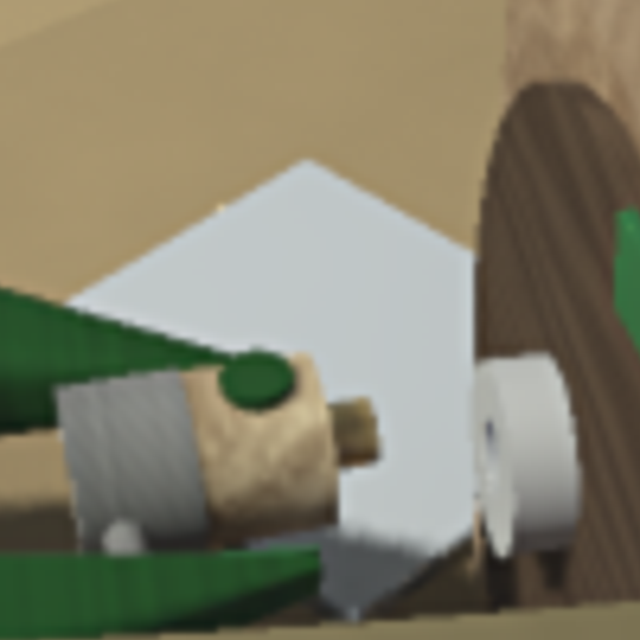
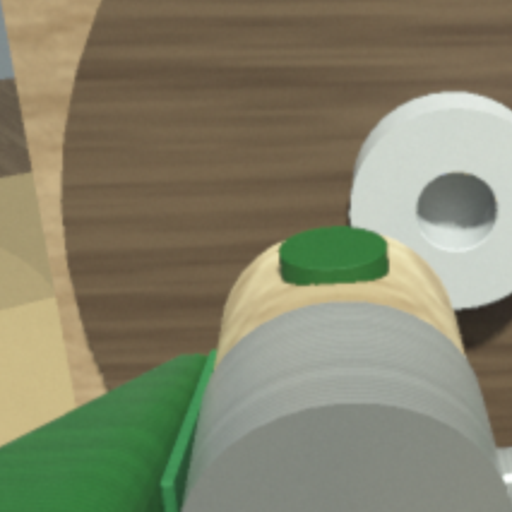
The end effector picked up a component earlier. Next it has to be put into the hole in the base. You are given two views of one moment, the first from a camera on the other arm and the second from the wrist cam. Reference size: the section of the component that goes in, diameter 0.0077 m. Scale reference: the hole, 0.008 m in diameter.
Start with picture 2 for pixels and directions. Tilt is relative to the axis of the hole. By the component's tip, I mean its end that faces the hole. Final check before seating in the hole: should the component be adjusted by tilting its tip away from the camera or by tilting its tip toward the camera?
It should be adjusted by tilting its tip 2° away from the camera.

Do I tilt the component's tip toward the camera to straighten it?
No.

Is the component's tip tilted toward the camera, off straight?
Yes.

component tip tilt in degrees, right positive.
-3

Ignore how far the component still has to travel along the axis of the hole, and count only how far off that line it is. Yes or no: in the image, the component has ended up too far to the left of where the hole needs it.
Yes

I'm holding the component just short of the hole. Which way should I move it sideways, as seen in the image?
Right.

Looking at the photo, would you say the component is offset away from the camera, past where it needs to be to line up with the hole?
Yes

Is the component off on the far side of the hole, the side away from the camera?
Yes

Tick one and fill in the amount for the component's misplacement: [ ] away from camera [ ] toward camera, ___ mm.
Away from camera, 5 mm
